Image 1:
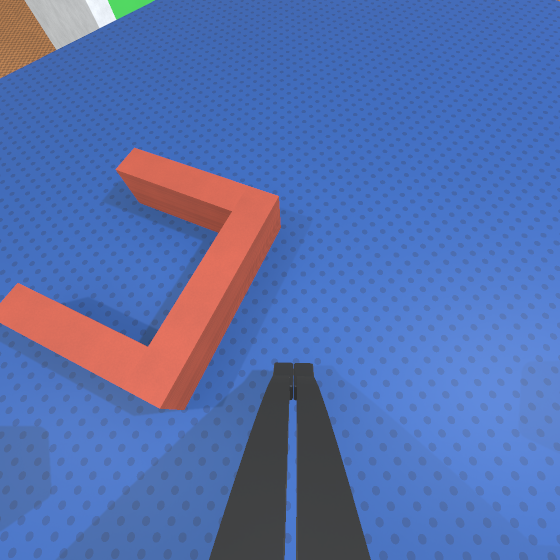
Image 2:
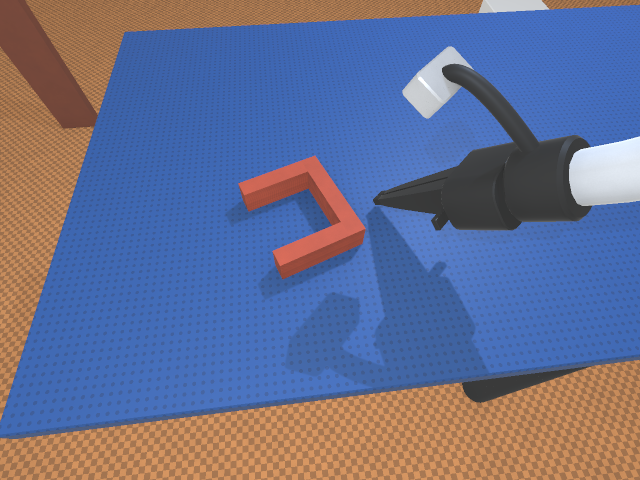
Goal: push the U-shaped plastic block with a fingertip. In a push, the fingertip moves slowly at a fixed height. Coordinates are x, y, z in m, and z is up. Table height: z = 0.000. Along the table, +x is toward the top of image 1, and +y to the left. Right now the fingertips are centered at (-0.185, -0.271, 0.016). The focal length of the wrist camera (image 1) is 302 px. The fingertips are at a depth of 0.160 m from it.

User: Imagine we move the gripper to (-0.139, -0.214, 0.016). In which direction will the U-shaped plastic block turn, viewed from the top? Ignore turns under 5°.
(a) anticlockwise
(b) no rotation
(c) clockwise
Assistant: b

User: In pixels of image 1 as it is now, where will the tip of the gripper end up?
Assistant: (196, 290)

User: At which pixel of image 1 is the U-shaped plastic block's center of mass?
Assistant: (173, 272)

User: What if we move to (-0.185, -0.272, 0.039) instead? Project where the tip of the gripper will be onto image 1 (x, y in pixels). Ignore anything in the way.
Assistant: (296, 360)
